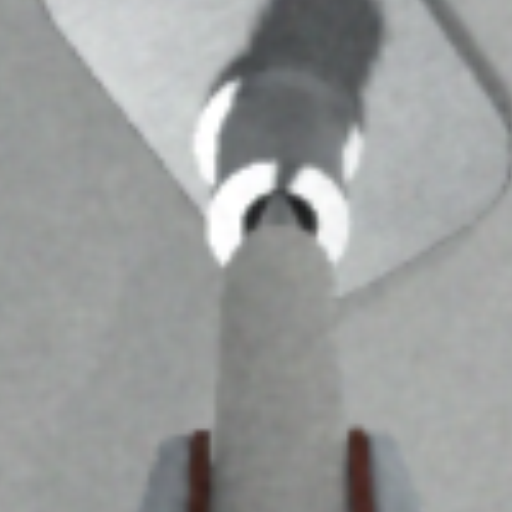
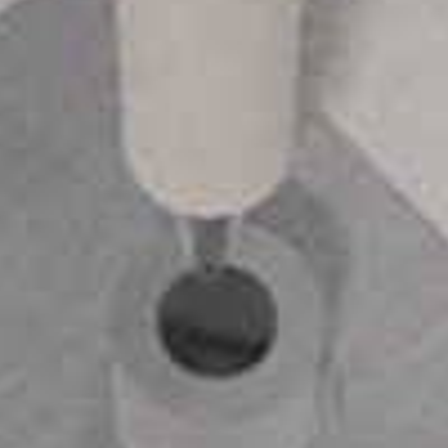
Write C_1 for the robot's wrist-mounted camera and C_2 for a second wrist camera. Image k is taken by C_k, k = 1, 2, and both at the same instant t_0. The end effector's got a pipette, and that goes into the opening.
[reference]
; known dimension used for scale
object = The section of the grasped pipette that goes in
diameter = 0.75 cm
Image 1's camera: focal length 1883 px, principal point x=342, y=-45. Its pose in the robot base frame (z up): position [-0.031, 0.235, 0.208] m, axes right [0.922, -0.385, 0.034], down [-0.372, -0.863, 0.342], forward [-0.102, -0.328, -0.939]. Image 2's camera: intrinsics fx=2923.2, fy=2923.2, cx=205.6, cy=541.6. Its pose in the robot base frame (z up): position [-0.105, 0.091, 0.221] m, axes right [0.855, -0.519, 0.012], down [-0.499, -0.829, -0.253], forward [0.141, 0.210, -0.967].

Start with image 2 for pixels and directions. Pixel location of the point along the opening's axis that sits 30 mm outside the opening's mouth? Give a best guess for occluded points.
x=225, y=157

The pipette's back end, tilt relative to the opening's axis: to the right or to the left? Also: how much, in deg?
1 degree left

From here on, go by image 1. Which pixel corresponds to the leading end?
x=278, y=197

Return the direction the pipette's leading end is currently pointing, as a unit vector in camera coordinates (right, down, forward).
[-0.04, -0.26, 0.97]

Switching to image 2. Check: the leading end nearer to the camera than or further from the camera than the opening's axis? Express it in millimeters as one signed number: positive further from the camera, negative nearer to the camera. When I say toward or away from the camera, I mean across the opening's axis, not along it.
+3.4

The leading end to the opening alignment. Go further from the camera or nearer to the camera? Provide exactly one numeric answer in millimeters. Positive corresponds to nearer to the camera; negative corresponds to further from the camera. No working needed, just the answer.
+3.4

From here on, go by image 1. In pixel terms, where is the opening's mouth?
x=279, y=225

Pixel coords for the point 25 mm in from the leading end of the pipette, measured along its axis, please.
x=278, y=298

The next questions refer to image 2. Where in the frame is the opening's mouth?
x=217, y=321

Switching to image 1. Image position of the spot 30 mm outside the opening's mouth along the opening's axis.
x=280, y=379

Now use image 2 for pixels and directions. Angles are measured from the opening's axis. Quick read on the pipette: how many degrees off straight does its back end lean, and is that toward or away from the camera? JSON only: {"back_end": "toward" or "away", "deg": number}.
{"back_end": "away", "deg": 5}

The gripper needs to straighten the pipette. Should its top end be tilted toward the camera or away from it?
toward

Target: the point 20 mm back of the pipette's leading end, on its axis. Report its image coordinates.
x=208, y=140

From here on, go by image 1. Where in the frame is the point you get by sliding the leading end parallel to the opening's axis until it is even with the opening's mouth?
x=278, y=196

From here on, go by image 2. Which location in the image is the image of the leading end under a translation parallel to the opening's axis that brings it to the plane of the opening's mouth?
x=208, y=275

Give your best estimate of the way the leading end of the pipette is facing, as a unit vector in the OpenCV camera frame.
[0.00, 0.34, 0.94]

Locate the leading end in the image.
x=208, y=274
